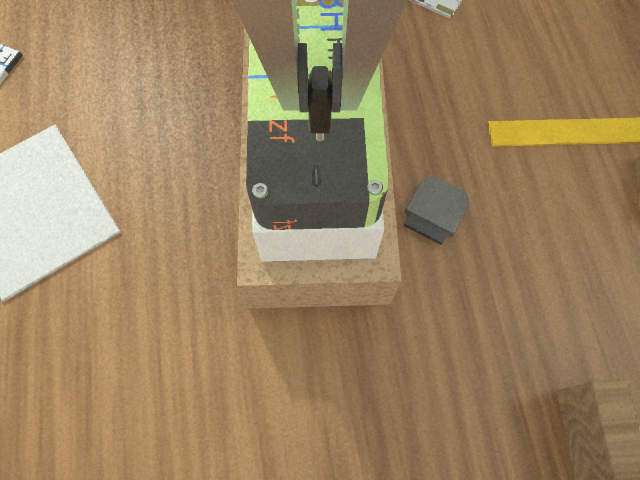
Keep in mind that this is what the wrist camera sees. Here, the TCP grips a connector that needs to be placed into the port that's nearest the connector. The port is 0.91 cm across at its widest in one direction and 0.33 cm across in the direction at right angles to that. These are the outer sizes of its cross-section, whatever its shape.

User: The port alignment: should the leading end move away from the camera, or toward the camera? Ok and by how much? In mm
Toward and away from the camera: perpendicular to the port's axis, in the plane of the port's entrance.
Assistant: Away, 1.5 mm

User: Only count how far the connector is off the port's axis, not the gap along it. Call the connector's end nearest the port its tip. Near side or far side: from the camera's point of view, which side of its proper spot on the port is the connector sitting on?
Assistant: Near side

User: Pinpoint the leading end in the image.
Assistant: (319, 130)

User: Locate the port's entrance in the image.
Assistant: (316, 175)

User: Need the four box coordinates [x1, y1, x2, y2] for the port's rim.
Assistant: [311, 165, 320, 186]

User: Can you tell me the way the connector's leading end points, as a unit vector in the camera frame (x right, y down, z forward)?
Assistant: [0.00, 0.36, 0.93]

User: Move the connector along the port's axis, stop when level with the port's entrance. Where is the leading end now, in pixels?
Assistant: (319, 179)

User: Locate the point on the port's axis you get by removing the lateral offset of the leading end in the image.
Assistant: (315, 126)
